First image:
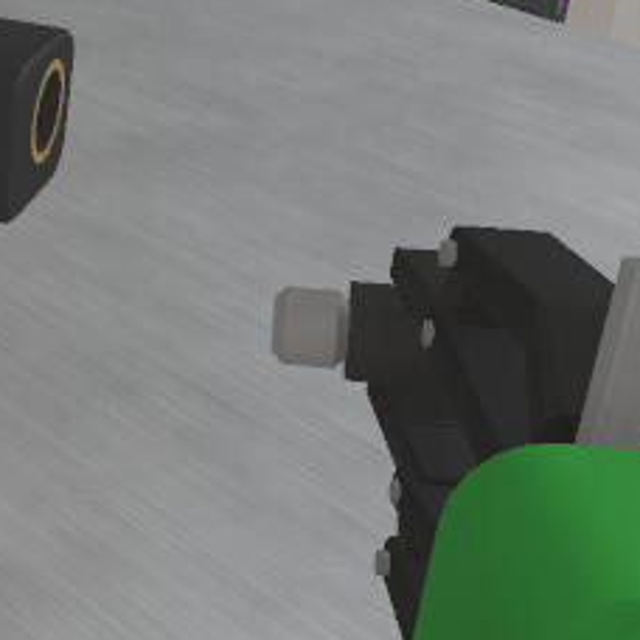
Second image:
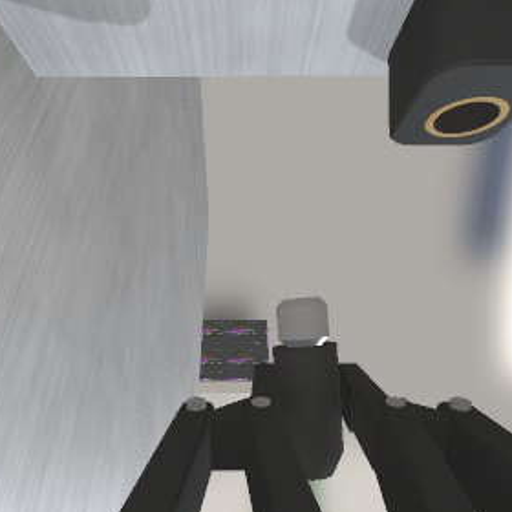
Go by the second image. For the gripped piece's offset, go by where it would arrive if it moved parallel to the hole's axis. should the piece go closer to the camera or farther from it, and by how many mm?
closer to the camera, 6 mm
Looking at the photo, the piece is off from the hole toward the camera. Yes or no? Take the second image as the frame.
No
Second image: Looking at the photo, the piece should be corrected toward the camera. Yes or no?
Yes
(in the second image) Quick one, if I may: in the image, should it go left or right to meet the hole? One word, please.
right
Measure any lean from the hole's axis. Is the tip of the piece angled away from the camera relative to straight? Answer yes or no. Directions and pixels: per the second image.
no
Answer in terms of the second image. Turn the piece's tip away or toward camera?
away
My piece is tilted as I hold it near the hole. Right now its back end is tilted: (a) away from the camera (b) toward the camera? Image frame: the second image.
a
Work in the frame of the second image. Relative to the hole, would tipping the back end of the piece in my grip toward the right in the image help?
No
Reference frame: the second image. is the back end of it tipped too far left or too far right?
right
